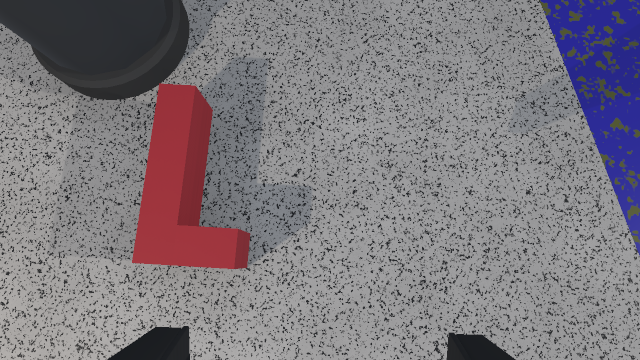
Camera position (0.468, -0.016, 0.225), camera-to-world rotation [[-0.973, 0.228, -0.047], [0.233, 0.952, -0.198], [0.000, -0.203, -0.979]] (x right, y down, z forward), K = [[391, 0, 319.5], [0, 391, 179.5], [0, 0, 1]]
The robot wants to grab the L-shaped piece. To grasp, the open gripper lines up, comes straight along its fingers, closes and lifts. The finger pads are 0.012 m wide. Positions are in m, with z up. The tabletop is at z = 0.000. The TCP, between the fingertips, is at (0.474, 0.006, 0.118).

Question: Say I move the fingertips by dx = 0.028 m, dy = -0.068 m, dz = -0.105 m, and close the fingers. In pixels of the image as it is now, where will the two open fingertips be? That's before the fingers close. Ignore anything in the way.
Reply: (181, 191) and (300, 193)

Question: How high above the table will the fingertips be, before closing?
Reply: 0.013 m

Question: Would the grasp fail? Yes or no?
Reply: Yes

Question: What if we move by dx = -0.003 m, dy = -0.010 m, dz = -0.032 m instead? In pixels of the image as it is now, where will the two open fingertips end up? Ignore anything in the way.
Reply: (224, 295) and (417, 300)

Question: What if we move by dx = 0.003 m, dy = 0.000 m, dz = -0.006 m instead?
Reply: (187, 345) and (429, 350)

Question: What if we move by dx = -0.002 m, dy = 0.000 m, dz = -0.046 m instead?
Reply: (236, 319) and (413, 323)
